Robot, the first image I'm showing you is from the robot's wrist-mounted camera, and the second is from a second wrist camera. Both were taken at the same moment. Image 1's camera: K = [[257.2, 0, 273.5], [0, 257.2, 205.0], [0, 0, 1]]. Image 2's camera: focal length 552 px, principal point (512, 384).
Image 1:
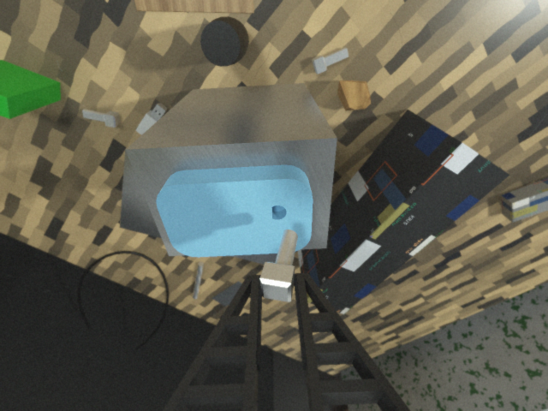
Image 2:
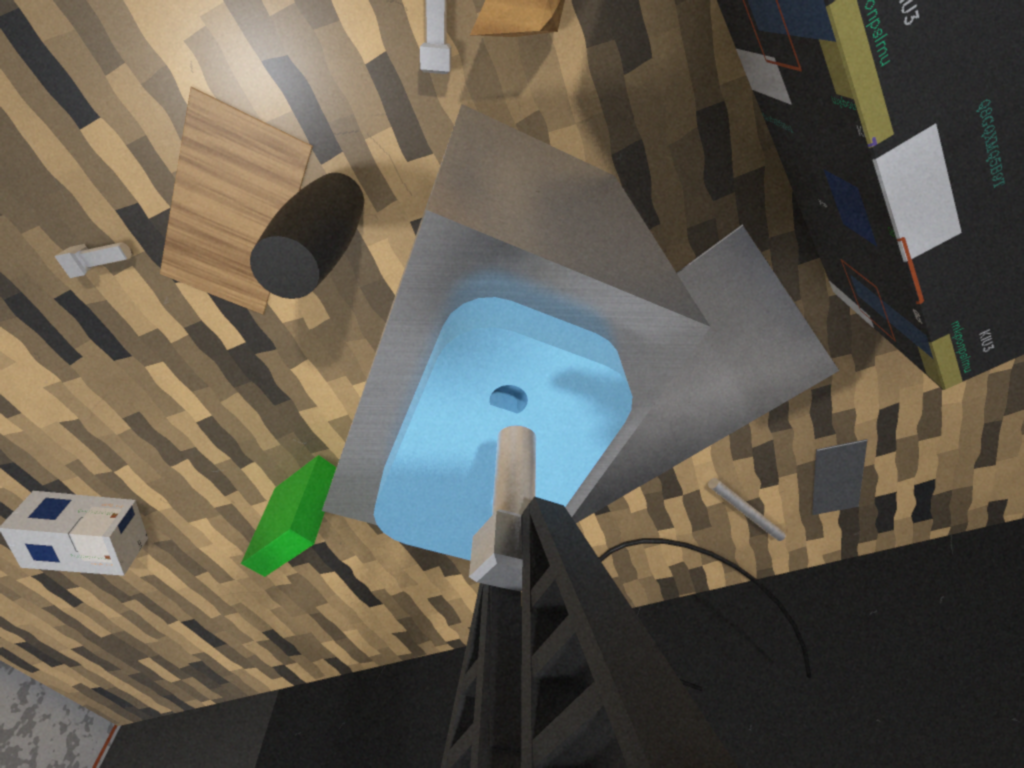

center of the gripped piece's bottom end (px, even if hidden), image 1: (289, 235)
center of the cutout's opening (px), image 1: (277, 212)
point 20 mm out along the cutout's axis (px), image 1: (279, 242)
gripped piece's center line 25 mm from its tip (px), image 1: (276, 286)
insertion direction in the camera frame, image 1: [-0.02, -0.58, 0.82]
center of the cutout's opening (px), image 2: (508, 400)
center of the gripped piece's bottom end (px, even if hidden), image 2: (517, 435)
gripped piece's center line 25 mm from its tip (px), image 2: (511, 564)
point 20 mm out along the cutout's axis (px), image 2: (510, 465)
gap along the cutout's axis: 1.63 cm
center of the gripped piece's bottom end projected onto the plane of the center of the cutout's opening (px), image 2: (514, 385)
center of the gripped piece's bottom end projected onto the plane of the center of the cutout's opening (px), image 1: (286, 211)
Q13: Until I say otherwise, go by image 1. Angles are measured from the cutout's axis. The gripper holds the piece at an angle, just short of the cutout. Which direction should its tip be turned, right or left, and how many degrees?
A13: Left, 14 degrees
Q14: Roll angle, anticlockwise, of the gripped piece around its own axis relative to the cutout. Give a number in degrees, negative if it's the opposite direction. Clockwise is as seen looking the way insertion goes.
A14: -1
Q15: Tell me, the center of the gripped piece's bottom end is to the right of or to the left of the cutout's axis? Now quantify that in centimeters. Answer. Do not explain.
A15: right, 0.43 cm
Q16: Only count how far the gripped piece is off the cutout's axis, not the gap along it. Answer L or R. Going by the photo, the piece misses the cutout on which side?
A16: R
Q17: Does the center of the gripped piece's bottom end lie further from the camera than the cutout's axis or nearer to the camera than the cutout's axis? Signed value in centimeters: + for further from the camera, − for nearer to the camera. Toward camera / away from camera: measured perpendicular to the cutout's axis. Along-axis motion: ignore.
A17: -0.03
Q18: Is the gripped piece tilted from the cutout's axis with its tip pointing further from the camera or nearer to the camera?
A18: nearer
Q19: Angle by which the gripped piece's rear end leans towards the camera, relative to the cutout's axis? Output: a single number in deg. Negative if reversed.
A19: -2
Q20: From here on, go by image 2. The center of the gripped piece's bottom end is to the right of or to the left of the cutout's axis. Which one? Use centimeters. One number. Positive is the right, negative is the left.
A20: 0.15
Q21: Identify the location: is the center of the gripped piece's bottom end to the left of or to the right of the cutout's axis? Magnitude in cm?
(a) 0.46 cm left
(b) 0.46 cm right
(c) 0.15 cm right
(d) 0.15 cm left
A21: c
